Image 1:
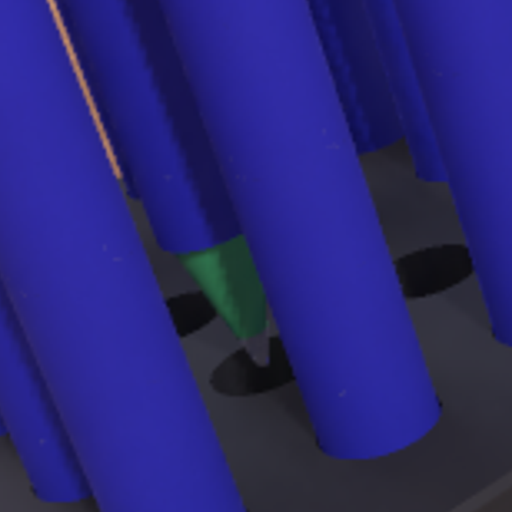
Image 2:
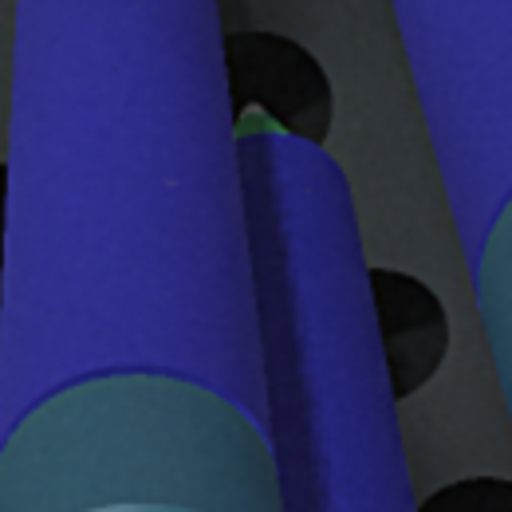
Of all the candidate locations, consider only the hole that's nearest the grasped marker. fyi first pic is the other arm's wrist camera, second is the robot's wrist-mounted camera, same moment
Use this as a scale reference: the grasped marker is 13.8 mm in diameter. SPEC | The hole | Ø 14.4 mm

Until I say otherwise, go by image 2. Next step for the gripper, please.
It's lined up and straight, so push it straight in.
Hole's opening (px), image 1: (265, 364)
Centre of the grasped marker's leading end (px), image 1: (263, 363)
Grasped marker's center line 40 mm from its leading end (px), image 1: (155, 67)
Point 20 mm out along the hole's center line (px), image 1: (213, 221)
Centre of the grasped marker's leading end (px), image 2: (252, 111)
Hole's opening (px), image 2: (249, 110)
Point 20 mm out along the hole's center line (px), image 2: (264, 215)
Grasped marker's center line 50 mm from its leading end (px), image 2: (293, 410)
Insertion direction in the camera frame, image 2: [-0.03, -0.60, 0.80]
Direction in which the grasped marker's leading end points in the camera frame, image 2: [-0.03, -0.60, 0.80]
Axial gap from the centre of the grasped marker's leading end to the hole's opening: 0.2 mm
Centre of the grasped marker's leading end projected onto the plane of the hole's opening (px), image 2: (252, 110)
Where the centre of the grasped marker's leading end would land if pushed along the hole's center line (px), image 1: (263, 364)
